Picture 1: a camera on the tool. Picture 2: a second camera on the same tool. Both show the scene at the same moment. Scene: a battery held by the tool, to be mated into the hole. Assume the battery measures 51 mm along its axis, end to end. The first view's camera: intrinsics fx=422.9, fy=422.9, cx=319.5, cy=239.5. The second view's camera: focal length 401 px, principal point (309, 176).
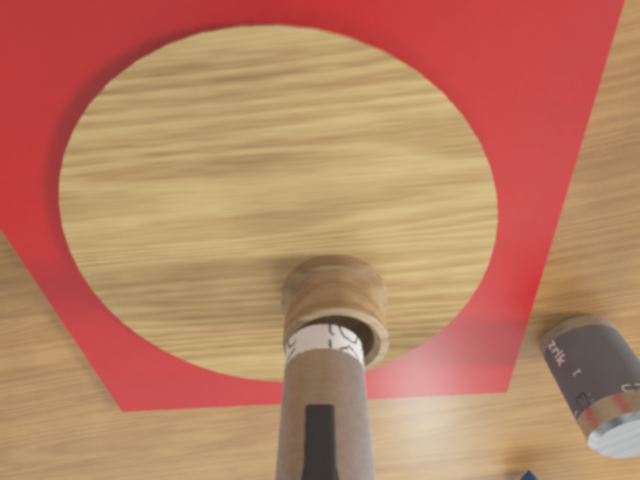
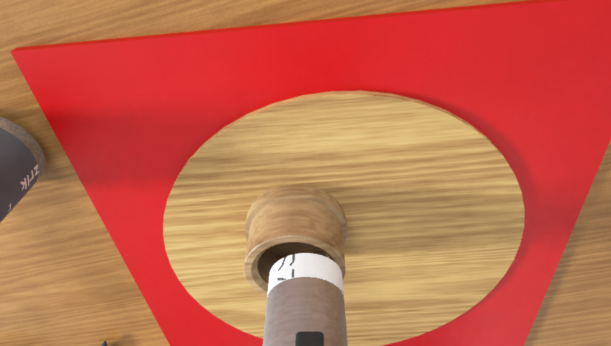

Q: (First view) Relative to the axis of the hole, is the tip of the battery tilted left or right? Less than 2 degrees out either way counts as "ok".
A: ok
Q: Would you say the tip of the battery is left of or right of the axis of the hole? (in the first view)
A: left
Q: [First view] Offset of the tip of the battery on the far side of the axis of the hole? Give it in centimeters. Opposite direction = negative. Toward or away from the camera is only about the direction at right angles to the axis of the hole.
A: -0.02
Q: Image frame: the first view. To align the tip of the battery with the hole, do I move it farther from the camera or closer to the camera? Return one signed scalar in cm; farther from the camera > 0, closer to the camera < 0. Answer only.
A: 0.02
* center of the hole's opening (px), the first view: (335, 346)
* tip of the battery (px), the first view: (324, 350)
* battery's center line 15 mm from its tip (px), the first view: (324, 387)
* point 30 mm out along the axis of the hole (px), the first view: (338, 429)
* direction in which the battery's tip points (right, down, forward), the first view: [0.00, -0.58, 0.82]
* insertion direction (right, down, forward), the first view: [0.00, -0.60, 0.80]
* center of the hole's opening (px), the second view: (294, 272)
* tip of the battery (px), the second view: (305, 276)
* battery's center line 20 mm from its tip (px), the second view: (305, 327)
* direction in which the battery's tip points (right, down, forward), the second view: [0.00, -0.62, 0.78]
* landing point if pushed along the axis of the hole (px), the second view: (305, 272)
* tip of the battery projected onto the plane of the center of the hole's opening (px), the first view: (324, 346)
